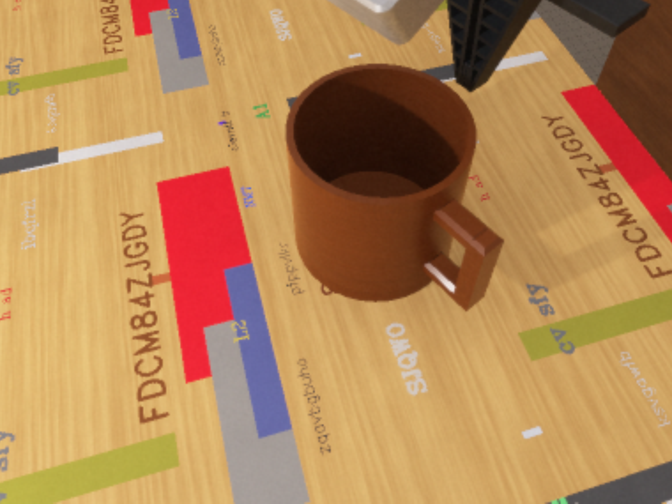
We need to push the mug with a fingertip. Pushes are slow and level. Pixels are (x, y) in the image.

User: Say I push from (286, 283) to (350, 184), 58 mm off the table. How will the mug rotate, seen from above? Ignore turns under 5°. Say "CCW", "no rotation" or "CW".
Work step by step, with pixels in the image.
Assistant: In the image, it goes mostly up.
The center of mass is at (383, 200). Projected to the push's height, it's at (386, 170).
The push's line passes left of the center of mass.
Pushing up, left of the center of mass, turns it clockwise.
Answer: CW
